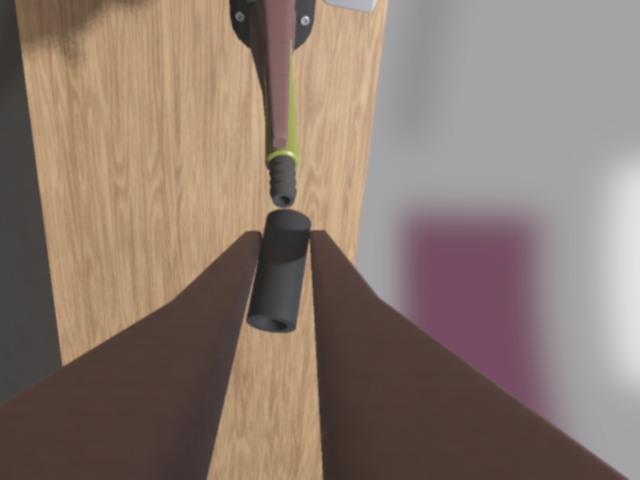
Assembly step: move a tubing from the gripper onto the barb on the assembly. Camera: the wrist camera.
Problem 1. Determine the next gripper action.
Swing the tubing's rear end 10° right and 8° closer to the camera, pivoting on its leading end. Shift the tubing 2 mm left and 1 mm closer to the camera. Then guide it straight on.
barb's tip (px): x=283, y=200
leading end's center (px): x=289, y=220
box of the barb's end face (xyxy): [272, 193, 294, 208]
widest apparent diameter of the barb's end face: 22 px
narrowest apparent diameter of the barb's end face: 15 px
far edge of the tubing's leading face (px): x=289, y=232
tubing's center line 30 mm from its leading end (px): x=274, y=307
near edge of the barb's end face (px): x=283, y=193
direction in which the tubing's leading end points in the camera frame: [0.12, -0.87, 0.47]
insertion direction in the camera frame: [-0.07, -0.80, 0.59]
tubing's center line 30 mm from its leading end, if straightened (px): x=292, y=301
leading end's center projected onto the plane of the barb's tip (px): x=288, y=202
